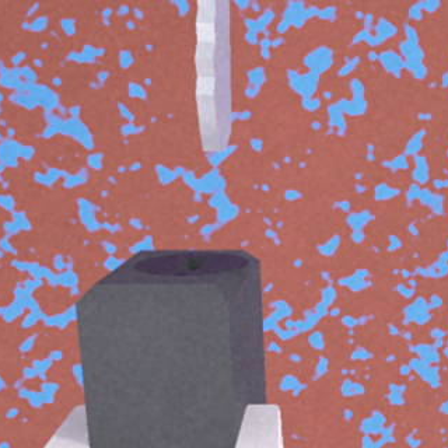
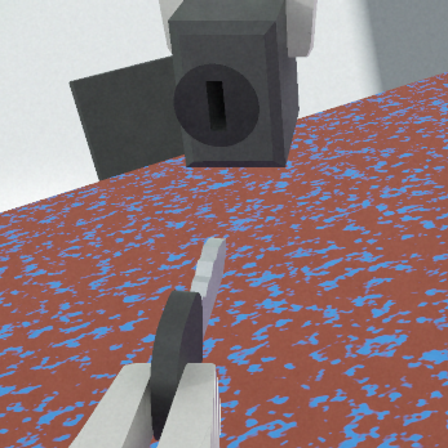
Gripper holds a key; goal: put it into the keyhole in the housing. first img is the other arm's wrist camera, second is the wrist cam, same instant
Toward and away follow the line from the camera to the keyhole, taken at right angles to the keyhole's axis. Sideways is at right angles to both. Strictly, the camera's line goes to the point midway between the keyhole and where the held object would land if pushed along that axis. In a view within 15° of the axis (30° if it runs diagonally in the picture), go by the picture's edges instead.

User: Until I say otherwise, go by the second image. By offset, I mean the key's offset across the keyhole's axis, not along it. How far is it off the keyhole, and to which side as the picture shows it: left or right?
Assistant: 8.6 mm to the right
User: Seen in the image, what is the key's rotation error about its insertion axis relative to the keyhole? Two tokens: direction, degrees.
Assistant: clockwise 6
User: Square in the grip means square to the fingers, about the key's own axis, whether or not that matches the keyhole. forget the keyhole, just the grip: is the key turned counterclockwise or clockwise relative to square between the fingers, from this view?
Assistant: clockwise
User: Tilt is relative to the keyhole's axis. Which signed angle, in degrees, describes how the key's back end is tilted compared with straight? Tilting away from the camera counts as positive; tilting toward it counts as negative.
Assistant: +4°
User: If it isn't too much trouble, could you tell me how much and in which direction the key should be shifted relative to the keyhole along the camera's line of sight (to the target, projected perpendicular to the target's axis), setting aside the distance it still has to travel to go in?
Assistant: 18.0 mm toward the camera
